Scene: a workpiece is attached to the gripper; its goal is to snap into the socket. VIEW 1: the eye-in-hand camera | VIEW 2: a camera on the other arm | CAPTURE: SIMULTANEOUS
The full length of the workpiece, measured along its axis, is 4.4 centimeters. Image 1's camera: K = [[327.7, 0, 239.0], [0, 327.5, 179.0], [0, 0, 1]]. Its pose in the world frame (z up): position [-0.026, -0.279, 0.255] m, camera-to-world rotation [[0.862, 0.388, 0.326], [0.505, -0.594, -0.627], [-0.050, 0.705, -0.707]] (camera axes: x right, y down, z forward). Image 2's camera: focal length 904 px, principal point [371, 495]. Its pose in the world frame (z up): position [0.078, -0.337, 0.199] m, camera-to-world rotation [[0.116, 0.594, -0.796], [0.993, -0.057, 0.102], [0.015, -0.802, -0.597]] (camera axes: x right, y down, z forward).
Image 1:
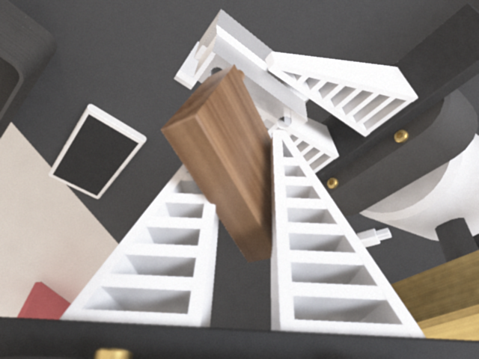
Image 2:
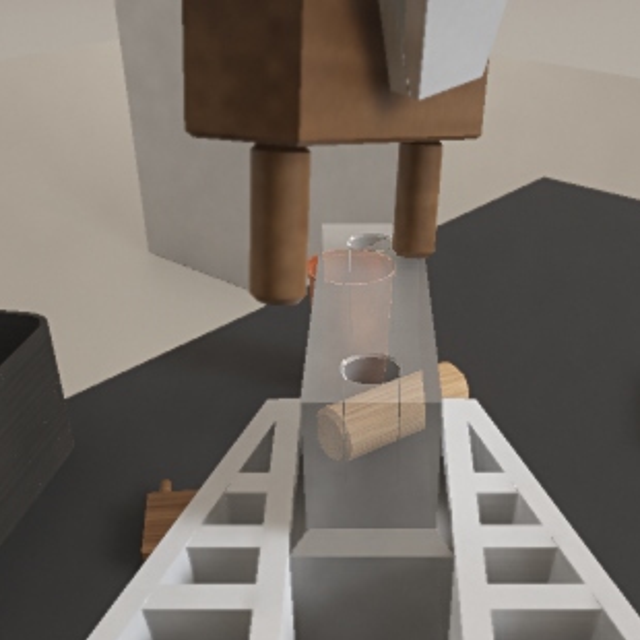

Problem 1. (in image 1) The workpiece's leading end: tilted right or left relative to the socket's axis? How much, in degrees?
8 degrees right

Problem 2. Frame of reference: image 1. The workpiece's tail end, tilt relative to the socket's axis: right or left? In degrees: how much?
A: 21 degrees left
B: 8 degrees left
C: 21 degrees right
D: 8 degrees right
B

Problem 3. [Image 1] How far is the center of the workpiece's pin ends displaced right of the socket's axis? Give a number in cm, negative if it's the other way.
+0.19

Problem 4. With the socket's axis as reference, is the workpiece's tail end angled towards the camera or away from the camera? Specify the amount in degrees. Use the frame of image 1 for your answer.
10 degrees towards

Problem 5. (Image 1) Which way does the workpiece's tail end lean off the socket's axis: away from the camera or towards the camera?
Towards

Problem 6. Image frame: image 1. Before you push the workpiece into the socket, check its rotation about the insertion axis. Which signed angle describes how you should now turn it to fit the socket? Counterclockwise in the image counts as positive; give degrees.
+24°

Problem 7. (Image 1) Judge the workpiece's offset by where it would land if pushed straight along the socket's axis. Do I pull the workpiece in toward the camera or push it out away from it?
Pull it in toward the camera, 3.2 mm.

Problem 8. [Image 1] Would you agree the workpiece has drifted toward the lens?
No

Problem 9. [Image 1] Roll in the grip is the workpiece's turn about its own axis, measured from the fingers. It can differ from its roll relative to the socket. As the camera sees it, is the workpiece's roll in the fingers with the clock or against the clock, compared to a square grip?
against the clock

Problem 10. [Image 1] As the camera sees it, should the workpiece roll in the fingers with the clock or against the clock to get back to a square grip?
with the clock

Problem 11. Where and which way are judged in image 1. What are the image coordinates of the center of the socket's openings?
[252, 100]

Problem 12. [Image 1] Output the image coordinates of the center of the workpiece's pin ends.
[258, 115]

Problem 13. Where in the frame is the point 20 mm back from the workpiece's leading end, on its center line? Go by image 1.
[246, 145]

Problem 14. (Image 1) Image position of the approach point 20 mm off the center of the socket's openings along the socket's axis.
[250, 139]

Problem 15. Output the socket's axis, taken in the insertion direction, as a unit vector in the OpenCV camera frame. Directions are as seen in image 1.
[0.06, -0.71, 0.70]

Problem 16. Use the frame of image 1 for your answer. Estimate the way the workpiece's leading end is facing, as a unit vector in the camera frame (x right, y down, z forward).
[0.20, -0.56, 0.80]

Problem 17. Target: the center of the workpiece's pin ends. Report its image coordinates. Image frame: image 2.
[355, 275]

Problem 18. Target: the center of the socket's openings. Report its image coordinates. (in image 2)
[371, 296]

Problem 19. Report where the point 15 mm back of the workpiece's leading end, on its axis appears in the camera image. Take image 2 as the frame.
[365, 82]

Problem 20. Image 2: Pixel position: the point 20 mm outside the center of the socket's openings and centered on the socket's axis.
[371, 56]

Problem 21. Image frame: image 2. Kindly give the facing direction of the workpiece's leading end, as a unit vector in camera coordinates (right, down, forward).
[-0.06, 0.91, 0.40]

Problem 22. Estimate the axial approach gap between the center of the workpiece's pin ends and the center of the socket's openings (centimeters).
0.35

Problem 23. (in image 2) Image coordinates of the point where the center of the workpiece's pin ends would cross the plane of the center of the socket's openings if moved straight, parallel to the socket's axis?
[355, 313]

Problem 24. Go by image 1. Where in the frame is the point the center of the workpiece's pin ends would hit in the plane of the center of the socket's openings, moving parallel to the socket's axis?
[258, 108]

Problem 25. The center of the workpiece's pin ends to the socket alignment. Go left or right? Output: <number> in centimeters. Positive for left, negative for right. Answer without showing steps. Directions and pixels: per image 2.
-0.14

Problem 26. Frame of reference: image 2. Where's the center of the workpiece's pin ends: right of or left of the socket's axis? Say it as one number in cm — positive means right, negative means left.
-0.14
